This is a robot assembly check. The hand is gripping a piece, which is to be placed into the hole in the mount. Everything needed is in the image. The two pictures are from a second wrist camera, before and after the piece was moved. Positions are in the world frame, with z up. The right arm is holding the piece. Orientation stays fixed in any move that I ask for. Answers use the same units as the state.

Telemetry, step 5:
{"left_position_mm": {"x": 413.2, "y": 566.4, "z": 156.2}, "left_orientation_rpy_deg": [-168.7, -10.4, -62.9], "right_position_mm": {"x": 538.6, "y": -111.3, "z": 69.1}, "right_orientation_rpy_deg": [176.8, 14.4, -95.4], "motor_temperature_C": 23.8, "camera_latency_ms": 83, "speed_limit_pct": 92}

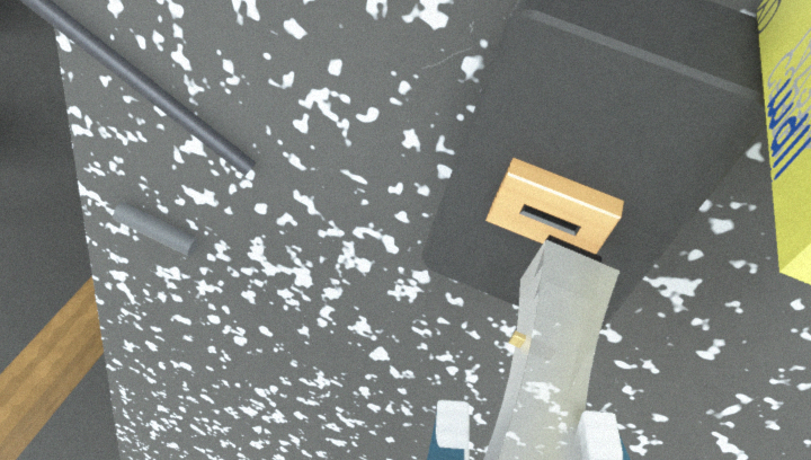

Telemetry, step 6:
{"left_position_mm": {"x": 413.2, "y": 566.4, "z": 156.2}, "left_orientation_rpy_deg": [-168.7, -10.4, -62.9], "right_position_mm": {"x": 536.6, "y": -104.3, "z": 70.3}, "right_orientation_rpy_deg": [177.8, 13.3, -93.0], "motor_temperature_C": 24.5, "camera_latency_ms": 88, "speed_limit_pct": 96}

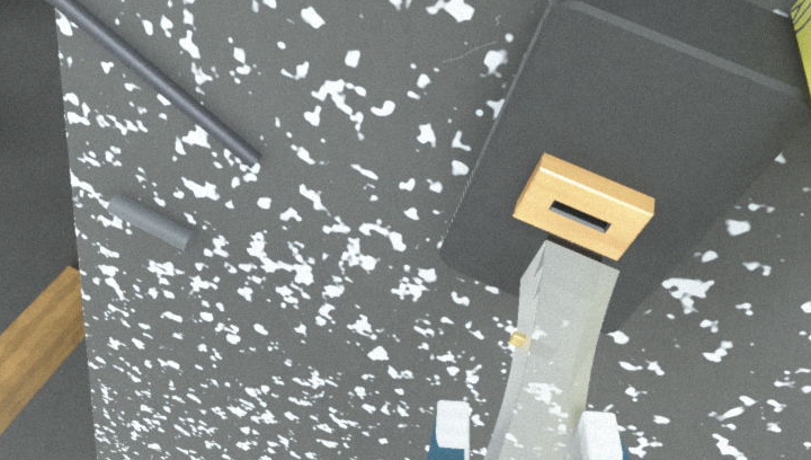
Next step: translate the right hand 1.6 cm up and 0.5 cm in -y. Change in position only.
{"x": 0.0, "y": -5.0, "z": 16.0}
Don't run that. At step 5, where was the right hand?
{"x": 538.6, "y": -111.3, "z": 69.1}
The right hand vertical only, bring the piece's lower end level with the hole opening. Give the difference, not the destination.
{"x": 0.0, "y": 0.0, "z": -9.9}
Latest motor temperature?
24.5 C
